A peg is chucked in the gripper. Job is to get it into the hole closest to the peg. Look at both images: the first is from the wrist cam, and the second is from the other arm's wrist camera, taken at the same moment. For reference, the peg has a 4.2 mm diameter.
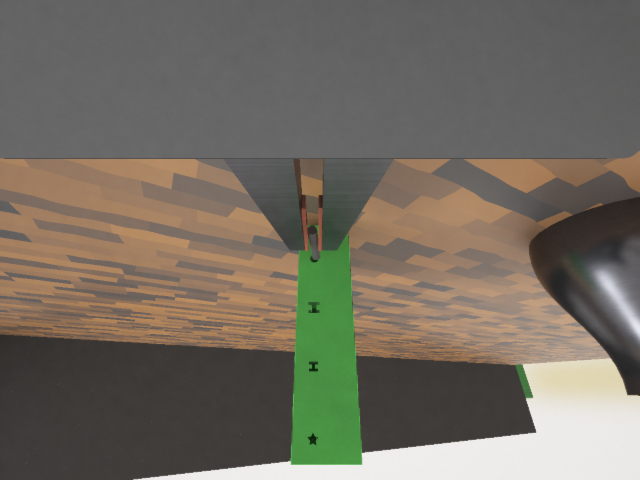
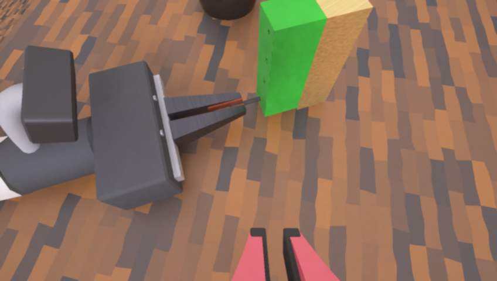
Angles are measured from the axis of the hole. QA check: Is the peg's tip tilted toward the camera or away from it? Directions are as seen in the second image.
The tip is tilted 4° away from the camera.
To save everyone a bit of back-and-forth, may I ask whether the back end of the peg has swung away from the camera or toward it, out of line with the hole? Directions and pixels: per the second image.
Toward
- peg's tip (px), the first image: [316, 256]
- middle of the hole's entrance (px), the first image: [314, 258]
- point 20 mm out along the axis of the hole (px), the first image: [313, 239]
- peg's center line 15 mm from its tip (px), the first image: [314, 244]
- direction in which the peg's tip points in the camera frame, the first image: [0.06, 0.43, 0.90]
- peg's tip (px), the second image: [259, 98]
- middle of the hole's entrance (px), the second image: [262, 98]
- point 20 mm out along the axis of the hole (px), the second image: [242, 104]
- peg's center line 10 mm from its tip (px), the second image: [249, 101]
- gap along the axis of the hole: 2.6 mm
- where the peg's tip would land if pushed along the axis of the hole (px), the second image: [262, 97]
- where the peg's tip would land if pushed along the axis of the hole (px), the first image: [316, 258]
